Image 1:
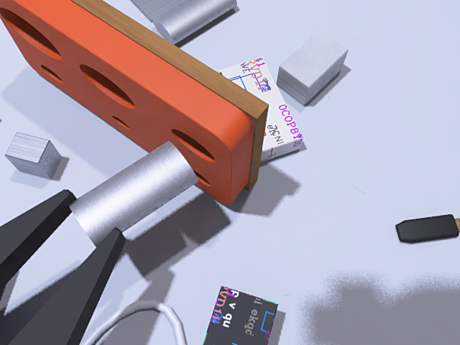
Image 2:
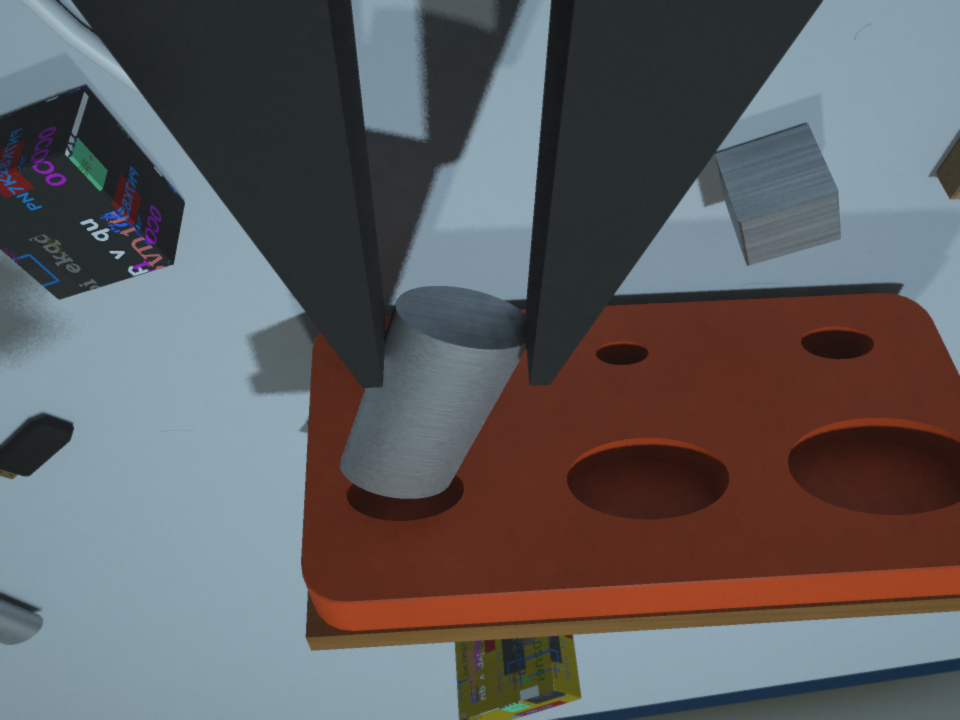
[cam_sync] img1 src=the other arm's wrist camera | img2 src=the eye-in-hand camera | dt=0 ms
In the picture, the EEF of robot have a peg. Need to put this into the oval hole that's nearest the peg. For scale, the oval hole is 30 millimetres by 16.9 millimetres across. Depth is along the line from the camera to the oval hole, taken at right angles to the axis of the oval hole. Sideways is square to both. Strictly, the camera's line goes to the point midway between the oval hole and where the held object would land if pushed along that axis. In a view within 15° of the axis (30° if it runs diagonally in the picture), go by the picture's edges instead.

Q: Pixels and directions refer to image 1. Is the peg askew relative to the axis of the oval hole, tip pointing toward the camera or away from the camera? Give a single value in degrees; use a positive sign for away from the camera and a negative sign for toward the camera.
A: -6
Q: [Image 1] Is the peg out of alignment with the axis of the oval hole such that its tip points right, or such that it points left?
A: Right
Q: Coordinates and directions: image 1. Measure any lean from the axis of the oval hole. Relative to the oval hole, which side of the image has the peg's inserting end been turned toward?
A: Right
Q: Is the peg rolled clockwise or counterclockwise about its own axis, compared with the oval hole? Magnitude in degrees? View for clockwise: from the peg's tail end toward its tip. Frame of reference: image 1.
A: 3 degrees clockwise
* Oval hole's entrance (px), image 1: (193, 145)
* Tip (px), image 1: (183, 161)
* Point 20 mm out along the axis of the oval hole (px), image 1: (169, 172)
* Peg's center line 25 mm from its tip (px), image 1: (143, 187)
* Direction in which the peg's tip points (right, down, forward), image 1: [0.80, -0.54, 0.25]
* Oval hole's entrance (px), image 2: (405, 490)
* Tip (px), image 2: (396, 470)
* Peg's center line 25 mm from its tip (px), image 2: (421, 415)
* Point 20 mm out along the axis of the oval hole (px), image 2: (400, 450)
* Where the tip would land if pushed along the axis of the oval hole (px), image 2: (399, 490)
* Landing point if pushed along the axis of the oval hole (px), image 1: (195, 147)
